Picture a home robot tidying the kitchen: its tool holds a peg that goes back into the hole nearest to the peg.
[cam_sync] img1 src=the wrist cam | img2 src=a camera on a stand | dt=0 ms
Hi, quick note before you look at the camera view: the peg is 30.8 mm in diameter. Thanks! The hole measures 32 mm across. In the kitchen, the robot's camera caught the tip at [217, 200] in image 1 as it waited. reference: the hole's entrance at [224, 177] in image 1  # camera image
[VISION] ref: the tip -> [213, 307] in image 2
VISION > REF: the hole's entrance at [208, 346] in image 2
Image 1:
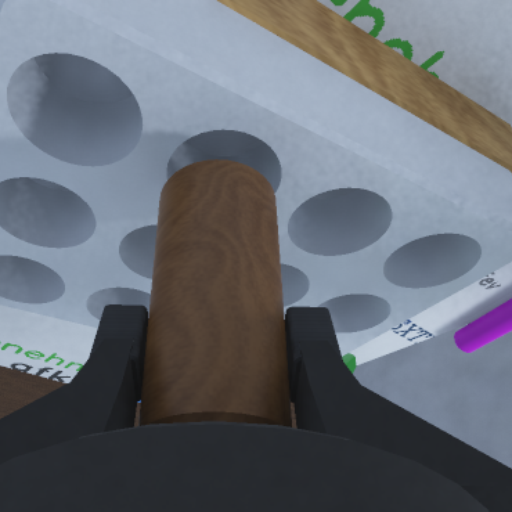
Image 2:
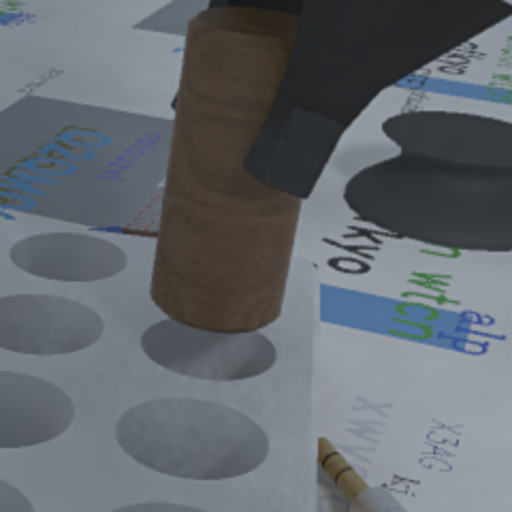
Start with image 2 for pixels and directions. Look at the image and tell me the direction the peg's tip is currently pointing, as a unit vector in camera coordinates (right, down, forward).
[-0.09, 0.91, 0.40]

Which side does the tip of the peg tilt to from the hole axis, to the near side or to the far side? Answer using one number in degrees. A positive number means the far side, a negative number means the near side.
-0.9

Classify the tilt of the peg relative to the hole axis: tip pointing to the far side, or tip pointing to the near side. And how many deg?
0.9 deg to the near side

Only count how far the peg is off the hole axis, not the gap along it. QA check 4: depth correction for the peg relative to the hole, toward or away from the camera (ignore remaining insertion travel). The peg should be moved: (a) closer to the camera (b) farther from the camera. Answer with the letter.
a

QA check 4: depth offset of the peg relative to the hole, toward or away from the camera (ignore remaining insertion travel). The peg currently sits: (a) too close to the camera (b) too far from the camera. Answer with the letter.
b

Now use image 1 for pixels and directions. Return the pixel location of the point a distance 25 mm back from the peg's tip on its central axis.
[217, 276]

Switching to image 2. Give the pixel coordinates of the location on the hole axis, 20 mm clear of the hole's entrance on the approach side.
[217, 270]

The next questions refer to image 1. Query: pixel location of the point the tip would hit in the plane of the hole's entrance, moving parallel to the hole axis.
[218, 174]

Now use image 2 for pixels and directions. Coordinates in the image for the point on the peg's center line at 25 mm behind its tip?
[230, 208]

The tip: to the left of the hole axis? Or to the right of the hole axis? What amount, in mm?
0.2 mm right

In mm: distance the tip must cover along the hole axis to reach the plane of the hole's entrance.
9.6 mm

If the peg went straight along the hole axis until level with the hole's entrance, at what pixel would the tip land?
[209, 343]

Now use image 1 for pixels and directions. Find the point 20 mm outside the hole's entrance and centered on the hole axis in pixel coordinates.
[223, 234]

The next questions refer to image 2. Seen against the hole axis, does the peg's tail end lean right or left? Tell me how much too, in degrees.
2.3 deg right

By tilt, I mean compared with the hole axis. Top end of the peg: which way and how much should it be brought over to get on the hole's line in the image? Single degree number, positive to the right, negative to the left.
-2.3°
